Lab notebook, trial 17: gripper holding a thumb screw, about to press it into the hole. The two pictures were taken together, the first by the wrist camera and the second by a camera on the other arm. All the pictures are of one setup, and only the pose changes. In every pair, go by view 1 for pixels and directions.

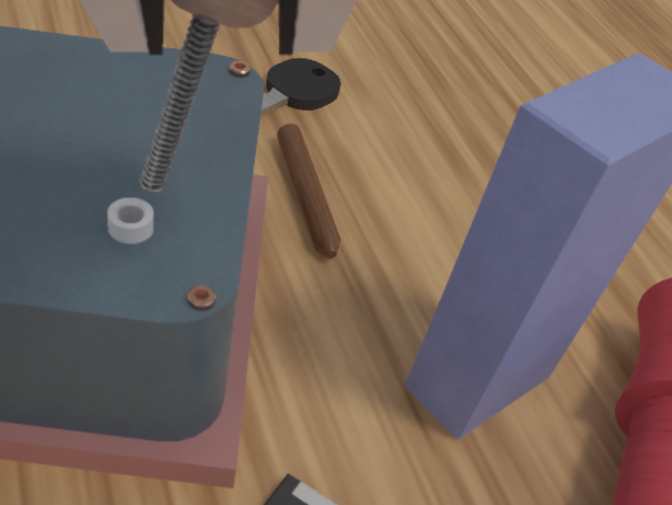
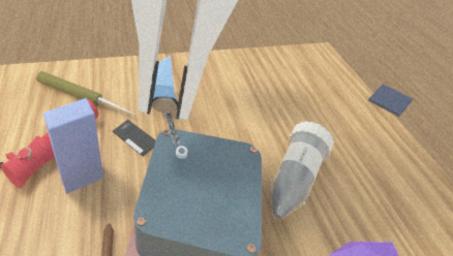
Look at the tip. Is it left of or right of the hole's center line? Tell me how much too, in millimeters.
right, 3.3 mm
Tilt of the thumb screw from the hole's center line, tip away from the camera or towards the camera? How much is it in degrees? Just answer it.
away, 1 deg
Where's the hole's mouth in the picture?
[130, 212]

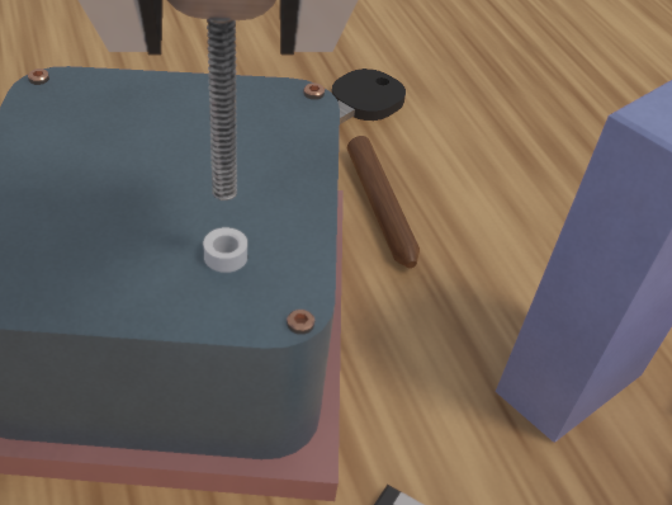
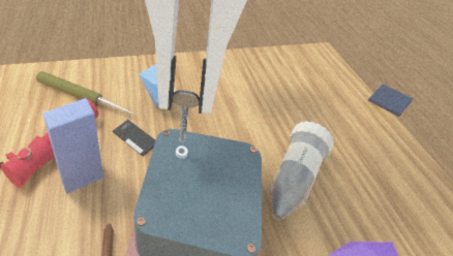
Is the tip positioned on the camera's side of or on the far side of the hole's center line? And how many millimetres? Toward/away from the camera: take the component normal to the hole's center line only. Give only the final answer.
0.0 mm
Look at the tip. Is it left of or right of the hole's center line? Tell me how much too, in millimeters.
0.0 mm
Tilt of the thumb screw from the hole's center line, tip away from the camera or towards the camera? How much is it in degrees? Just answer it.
0 deg
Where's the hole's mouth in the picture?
[225, 242]

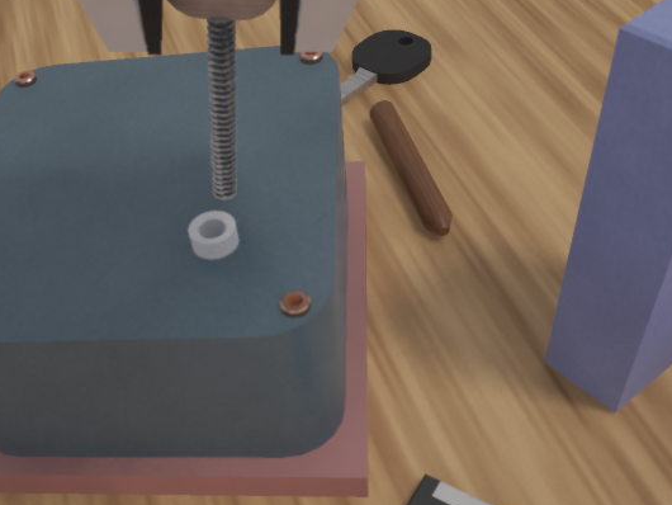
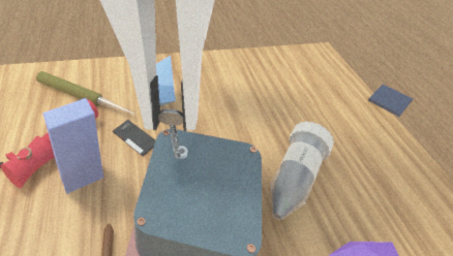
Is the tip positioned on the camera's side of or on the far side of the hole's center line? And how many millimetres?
far side, 5.6 mm
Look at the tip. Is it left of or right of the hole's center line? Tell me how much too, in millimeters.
right, 3.1 mm
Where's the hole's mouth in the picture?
[211, 227]

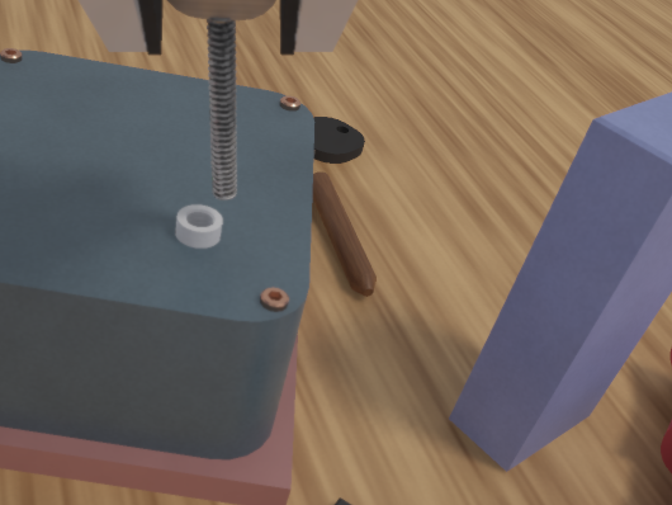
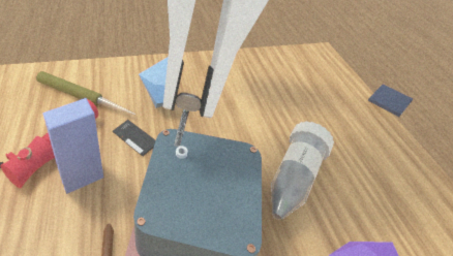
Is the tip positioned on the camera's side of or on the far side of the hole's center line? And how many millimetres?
far side, 0.3 mm
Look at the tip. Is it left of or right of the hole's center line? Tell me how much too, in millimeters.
right, 3.4 mm
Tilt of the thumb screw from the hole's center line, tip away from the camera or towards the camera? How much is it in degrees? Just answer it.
away, 7 deg
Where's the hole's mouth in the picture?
[199, 218]

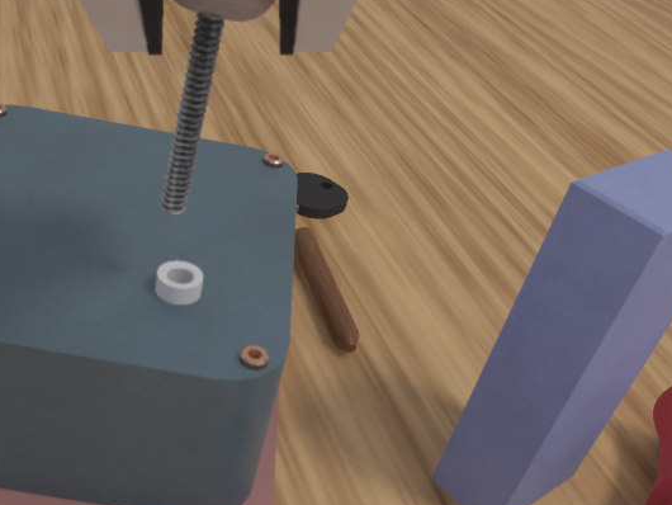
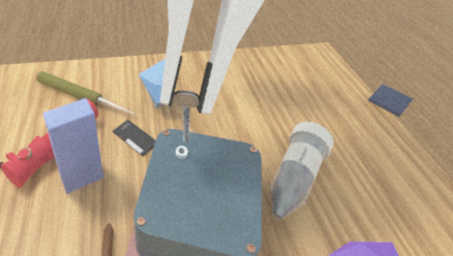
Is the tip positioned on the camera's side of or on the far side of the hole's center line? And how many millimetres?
far side, 0.7 mm
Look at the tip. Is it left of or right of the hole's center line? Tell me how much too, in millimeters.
left, 2.6 mm
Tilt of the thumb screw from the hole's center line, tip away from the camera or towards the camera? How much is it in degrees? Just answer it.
0 deg
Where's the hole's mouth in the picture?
[180, 274]

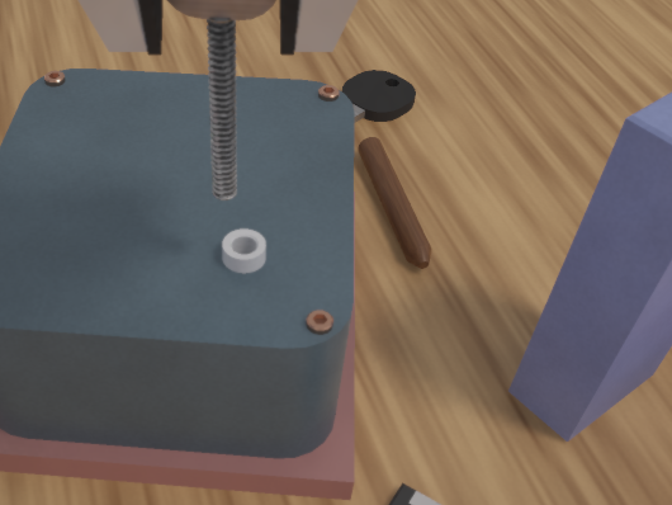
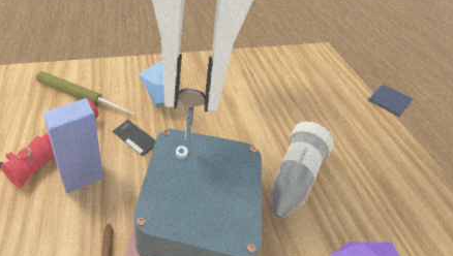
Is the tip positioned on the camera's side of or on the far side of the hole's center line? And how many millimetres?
camera's side, 0.8 mm
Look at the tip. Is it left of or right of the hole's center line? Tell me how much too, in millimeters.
left, 3.2 mm
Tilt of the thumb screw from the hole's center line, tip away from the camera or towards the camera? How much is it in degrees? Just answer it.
0 deg
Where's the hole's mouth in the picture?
[244, 243]
